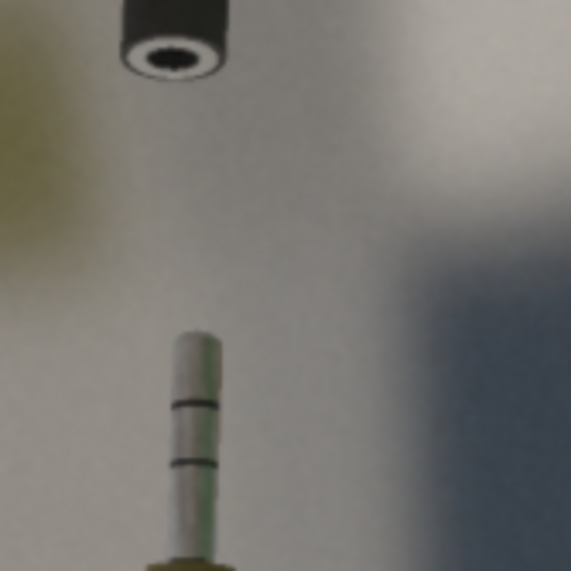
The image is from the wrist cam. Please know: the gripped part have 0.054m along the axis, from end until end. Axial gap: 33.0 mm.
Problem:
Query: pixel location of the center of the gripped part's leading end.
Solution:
(198, 336)
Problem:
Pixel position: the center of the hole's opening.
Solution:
(173, 58)
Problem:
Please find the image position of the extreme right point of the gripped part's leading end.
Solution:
(215, 336)
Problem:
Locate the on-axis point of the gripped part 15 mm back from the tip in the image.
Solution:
(194, 451)
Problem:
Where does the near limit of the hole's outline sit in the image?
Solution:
(173, 46)
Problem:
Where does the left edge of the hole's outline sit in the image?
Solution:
(145, 58)
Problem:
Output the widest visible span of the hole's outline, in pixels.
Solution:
55
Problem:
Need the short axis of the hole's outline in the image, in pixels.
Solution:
24
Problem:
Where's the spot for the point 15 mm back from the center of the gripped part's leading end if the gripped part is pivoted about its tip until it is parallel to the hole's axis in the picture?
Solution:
(192, 453)
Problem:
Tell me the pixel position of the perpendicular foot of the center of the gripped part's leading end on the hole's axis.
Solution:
(159, 326)
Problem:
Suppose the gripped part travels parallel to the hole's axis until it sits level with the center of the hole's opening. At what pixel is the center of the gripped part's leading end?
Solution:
(211, 76)
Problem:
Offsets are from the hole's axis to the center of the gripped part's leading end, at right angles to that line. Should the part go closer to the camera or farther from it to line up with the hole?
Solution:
Closer
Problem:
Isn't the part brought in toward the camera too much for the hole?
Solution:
No
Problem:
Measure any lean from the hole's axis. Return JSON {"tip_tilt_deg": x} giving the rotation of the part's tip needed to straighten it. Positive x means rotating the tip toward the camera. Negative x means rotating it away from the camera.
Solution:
{"tip_tilt_deg": 5}
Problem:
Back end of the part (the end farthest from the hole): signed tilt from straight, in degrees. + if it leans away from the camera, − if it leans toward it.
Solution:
-5°
